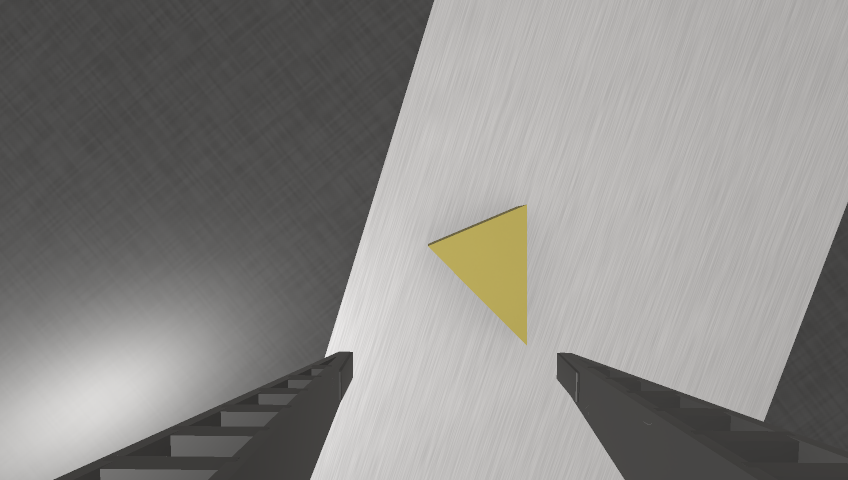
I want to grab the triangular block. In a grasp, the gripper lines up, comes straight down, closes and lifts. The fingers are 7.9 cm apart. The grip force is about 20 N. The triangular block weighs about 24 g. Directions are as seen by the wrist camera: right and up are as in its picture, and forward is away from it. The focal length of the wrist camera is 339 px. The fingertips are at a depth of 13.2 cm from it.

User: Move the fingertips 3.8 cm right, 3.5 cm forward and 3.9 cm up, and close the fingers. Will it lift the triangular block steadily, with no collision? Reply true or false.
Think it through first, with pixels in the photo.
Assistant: Open fingertips: [444, 260] and [605, 260]
Their height above the table: 0.8 cm
Way in: a finger hits the triangular block at [444, 263].
Answer: false

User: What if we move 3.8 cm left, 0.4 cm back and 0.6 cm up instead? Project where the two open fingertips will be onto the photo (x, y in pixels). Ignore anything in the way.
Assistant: [251, 353] and [460, 354]

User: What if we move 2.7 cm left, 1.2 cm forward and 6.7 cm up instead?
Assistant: [294, 195] and [480, 195]
